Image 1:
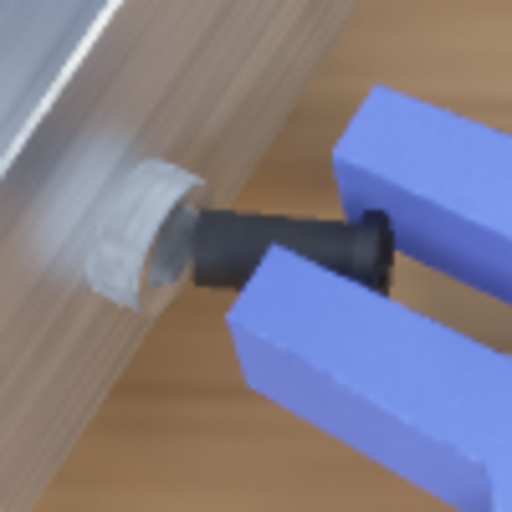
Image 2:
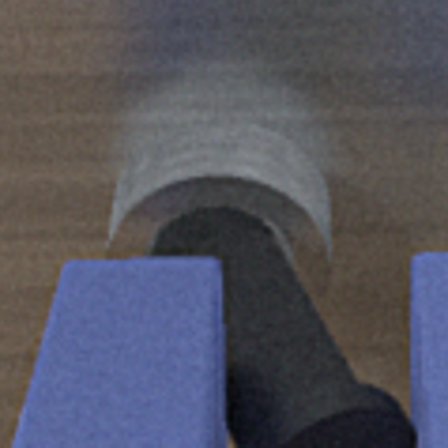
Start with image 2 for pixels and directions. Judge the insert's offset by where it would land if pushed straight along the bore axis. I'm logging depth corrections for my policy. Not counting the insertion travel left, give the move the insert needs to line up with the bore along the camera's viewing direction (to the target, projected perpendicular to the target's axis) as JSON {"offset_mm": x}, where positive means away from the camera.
{"offset_mm": 1}
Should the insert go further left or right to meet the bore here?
left
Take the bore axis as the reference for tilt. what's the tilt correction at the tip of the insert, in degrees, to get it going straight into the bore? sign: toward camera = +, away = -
+3°
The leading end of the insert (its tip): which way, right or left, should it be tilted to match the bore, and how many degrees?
Right, 21°
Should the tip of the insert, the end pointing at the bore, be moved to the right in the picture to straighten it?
Yes
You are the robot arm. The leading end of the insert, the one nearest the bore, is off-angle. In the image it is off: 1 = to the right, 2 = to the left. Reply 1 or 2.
2
